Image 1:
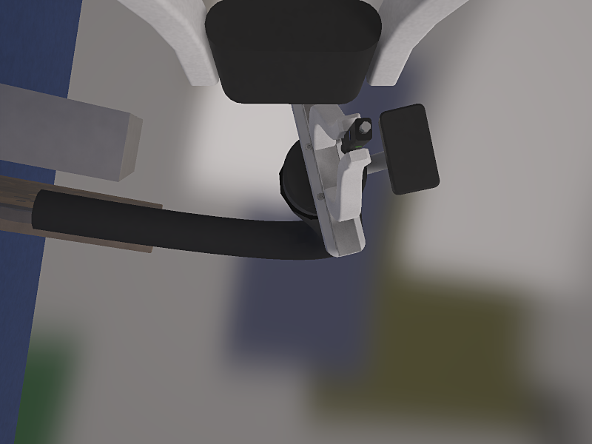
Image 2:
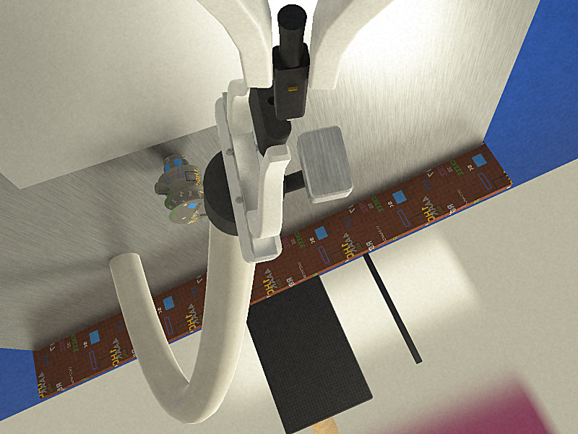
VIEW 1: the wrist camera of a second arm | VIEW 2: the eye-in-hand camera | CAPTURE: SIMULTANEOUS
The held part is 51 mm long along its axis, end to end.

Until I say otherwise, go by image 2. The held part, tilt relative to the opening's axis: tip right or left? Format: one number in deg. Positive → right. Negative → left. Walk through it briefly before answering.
Tip at [289, 115]
50 mm back along its center line: [292, 20]
If it were straight, that would be at [330, 15]
The difference has a component of 35.1 px left
At about 4.88 px/mm, that's 35.1 / 4.88 = 7.2 mm
Its rear end leans asin(7.2 / 50) = 8° that way, so its tip points right
So: 8

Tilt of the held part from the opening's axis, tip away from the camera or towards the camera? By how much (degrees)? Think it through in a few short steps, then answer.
Tip at [289, 115]
50 mm back along its center line: [292, 20]
If it were straight, that would be at [330, 15]
The difference has a component of 16.1 px towards the camera
At about 4.21 px/mm, that's 16.1 / 4.21 = 3.8 mm
Its rear end leans asin(3.8 / 50) = 4° that way, so its tip points away from the camera
So: Away, 4 degrees

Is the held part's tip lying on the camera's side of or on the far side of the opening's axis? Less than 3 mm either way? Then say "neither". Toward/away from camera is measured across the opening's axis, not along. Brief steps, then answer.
Image 2: tip at [289, 115], opening at [272, 100]
Image 1: tip at [366, 126], opening at [293, 82]
Let g be the gap along the axis, d the offset away from image 2's camera, and s the offset to the right in image 2
s ≈ 7.7 mm
In image 2 it looks -2.8 mm out along the axis: 0.45 g + 0.89 d - 0.04 s = -2.8
In image 1 it looks 27.5 mm across the axis (right is positive): -0.85 d + 0.53 s = 27.5
Solving: g = 49.0 mm, d = -27.6 mm
So: Camera's side
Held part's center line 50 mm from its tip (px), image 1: [347, 147]
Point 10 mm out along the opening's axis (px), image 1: [292, 99]
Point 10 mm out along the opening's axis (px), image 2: [275, 89]
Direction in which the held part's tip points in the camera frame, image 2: [0.00, 0.17, 0.99]
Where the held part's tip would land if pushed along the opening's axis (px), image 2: [269, 163]
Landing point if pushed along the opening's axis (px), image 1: [398, 58]
